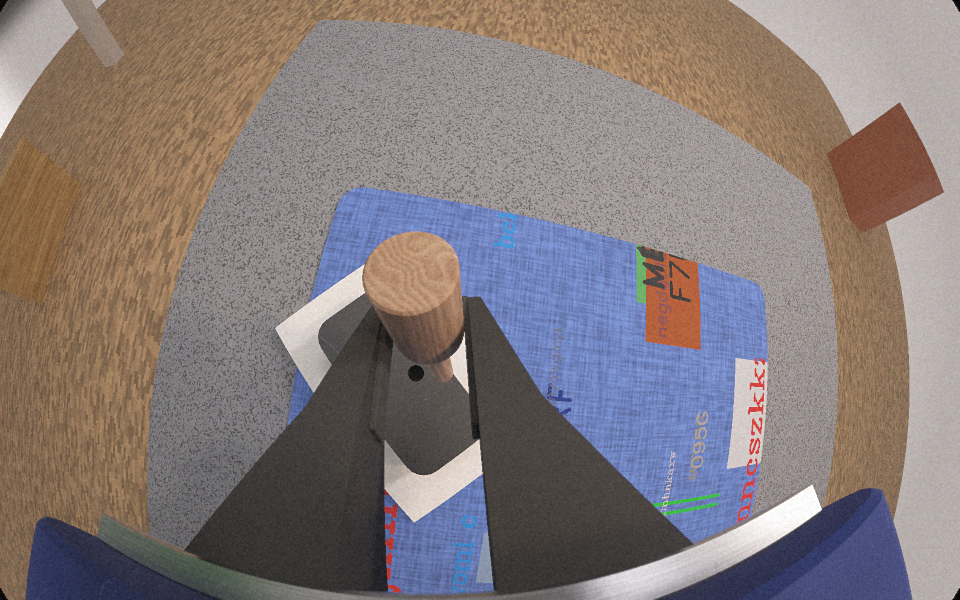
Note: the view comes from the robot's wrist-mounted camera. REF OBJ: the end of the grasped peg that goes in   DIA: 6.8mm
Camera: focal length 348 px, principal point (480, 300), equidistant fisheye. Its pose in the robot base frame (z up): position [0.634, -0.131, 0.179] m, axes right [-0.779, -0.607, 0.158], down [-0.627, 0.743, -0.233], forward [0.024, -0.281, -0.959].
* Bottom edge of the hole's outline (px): (415, 381)
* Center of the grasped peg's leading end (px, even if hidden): (442, 372)
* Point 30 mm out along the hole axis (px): (413, 370)
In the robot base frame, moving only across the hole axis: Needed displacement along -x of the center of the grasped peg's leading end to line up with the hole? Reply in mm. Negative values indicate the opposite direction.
-7.9
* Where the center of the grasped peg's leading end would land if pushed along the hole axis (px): (438, 375)
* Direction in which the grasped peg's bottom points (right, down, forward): [-0.01, 0.46, 0.89]
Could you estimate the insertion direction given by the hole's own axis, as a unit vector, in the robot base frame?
[0.00, 0.00, -1.00]
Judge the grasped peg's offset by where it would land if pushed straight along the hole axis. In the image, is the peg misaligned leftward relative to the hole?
No
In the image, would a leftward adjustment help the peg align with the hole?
Yes
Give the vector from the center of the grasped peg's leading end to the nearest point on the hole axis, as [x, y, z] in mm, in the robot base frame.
[7.9, 5.4, 0.0]
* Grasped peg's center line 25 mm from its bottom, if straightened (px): (448, 370)
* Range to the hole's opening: 15.0 cm
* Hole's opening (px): (415, 373)
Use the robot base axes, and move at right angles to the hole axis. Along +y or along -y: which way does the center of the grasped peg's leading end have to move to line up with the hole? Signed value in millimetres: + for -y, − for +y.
-5.4
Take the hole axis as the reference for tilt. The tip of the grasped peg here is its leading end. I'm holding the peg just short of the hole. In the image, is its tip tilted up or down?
Down
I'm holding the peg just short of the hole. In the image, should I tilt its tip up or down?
Up
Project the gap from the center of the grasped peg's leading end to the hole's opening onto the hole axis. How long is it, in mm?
Can't tell exactly from nearly end-on: probably 28 to 44 mm. A side view would settle it.
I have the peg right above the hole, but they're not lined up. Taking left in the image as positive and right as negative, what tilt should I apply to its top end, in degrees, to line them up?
-8.3°
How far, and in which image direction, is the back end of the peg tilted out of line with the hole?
8.3° to the left
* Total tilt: 16.2°
